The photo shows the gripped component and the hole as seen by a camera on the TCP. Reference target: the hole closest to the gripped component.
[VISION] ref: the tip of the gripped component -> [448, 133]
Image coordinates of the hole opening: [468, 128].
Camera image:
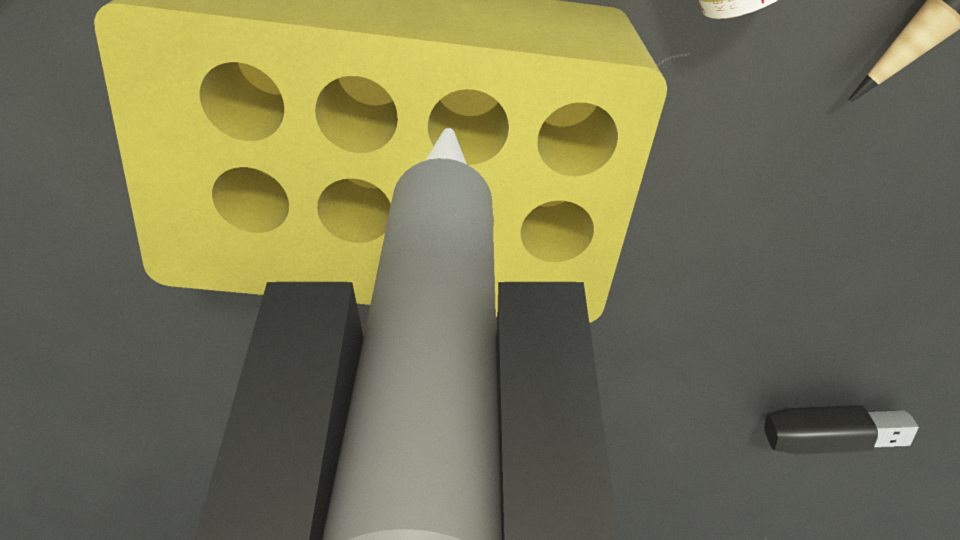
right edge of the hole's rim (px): [508, 131]
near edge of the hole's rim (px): [470, 89]
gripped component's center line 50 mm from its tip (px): [430, 345]
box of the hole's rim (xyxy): [427, 89, 508, 164]
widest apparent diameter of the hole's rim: 81 px
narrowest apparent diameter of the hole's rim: 75 px
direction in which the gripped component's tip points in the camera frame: [0.00, -0.59, 0.81]
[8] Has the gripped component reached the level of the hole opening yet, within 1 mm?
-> no
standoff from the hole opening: 5 mm
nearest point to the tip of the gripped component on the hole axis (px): [467, 142]
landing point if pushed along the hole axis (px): [449, 120]
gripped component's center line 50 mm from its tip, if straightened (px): [430, 345]
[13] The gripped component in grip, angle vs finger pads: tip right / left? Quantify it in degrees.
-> 0°
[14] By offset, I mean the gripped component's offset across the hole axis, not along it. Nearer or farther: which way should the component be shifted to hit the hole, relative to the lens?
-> Farther
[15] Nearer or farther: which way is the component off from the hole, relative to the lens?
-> Nearer
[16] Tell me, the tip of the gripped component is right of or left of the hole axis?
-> left
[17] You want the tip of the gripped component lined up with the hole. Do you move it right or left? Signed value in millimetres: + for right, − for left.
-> 3
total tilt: 0°
